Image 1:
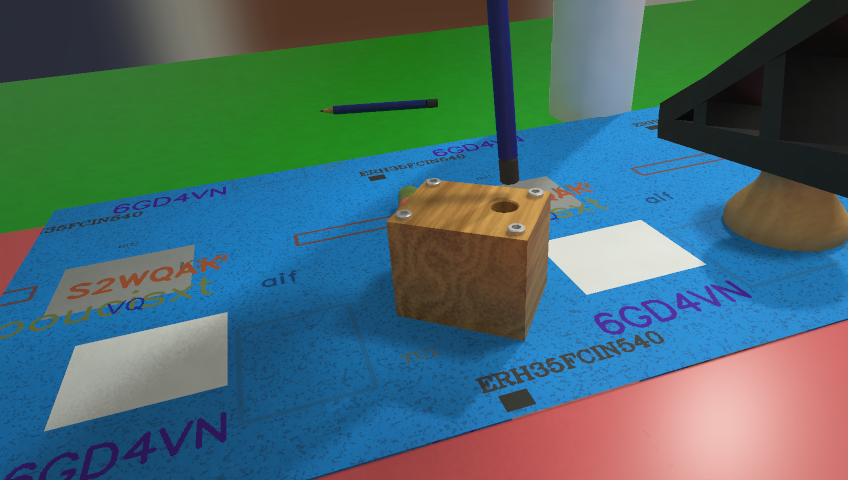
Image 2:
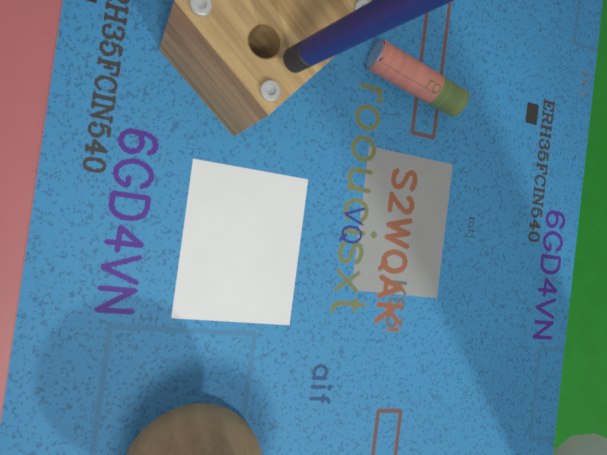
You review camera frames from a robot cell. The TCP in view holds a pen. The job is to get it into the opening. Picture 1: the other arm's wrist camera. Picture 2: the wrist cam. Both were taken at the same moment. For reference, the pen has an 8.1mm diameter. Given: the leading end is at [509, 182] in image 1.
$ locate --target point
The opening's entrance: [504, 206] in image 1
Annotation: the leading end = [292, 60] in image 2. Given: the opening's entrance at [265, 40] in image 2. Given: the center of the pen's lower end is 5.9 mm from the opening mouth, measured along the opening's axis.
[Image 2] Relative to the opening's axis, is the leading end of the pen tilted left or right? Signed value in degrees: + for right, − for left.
-9

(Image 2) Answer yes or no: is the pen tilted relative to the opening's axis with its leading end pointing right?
No

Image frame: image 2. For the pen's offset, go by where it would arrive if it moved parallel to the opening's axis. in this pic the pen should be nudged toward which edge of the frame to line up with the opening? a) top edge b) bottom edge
a

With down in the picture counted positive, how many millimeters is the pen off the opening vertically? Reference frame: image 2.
7.3 mm

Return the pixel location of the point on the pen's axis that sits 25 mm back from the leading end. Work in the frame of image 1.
[505, 123]

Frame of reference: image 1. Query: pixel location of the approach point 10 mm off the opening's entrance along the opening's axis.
[504, 183]

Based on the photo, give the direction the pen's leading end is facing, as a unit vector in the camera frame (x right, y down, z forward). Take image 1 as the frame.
[0.12, 0.93, 0.35]

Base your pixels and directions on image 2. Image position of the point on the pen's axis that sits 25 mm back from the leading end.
[337, 37]

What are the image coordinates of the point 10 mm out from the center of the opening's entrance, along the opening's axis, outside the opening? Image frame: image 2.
[274, 29]

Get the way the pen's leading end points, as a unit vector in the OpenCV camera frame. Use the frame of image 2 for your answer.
[-0.52, -0.03, 0.85]

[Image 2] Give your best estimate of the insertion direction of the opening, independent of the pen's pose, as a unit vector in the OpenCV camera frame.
[-0.37, -0.02, 0.93]

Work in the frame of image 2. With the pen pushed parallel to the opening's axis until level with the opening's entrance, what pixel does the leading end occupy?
[286, 66]

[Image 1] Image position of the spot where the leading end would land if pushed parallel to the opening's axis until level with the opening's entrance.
[509, 195]
